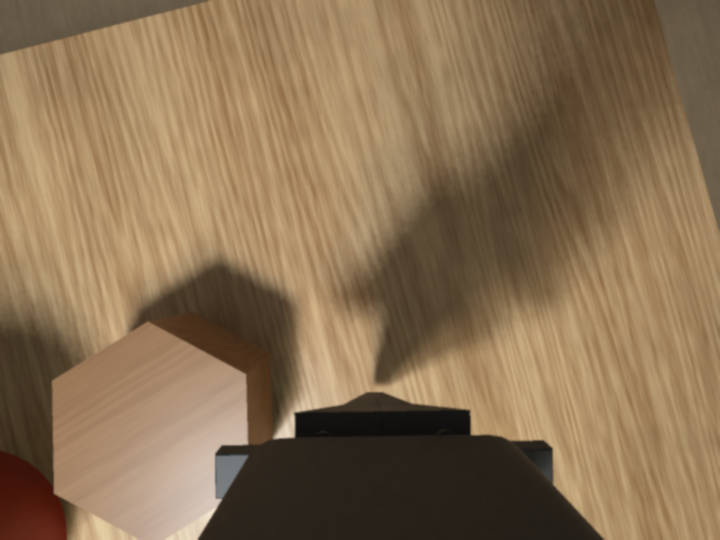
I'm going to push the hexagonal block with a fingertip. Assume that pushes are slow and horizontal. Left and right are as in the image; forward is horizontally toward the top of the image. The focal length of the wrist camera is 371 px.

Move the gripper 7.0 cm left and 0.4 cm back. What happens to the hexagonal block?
It slides along with almost no turn.

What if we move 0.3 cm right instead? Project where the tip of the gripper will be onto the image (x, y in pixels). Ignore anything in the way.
(381, 396)

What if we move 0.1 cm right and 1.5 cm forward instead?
(377, 363)
